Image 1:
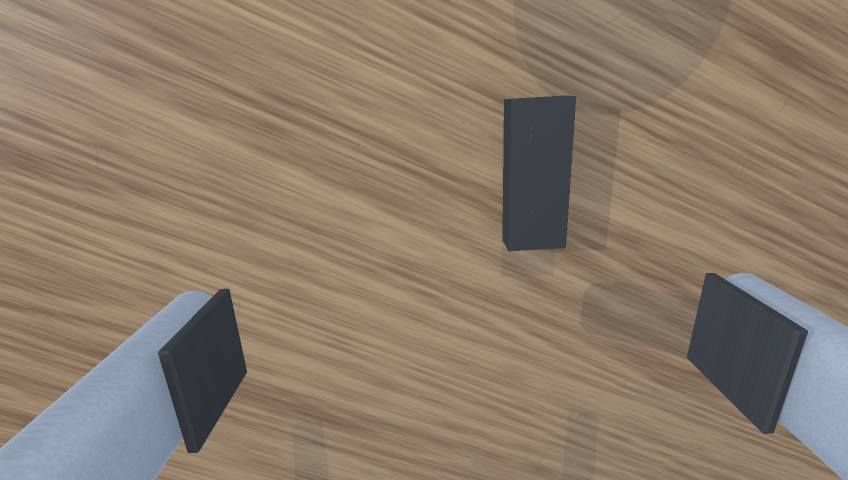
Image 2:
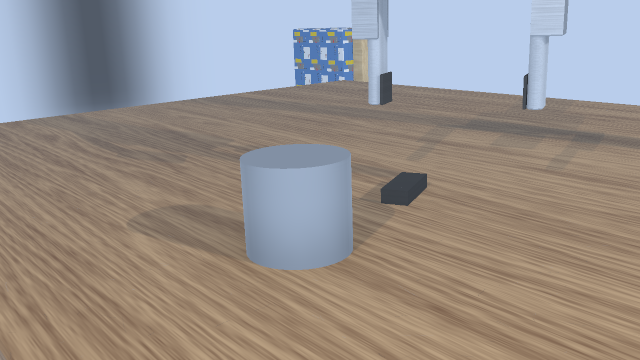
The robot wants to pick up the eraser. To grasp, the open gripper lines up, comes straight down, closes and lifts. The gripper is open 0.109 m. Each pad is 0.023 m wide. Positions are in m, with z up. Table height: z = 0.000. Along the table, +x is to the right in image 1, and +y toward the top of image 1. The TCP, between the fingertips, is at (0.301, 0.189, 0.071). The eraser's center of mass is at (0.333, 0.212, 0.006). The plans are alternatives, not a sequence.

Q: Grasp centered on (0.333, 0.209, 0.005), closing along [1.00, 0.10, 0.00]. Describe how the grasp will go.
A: It's held firmly, and lifts cleanly.

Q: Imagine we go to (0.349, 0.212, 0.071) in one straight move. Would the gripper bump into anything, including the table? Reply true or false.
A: false

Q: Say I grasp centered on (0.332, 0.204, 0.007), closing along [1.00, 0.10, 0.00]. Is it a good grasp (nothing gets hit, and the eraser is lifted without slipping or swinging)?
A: Yes.

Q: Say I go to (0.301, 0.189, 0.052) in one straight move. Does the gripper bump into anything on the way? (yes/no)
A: no

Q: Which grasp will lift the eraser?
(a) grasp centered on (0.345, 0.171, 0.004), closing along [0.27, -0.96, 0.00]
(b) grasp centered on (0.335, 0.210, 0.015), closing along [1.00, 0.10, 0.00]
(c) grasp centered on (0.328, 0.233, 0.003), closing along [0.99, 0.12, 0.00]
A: (c)

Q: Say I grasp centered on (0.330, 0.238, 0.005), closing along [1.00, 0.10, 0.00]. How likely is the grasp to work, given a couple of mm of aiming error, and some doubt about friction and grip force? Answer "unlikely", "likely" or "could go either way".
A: likely

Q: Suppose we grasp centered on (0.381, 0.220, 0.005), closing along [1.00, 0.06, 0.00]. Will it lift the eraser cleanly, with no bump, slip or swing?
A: No

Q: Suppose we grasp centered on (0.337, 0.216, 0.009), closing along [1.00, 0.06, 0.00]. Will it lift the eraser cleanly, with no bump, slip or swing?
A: Yes

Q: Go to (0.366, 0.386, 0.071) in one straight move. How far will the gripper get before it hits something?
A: All the way

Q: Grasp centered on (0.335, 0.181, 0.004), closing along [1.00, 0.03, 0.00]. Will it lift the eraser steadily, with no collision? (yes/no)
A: yes
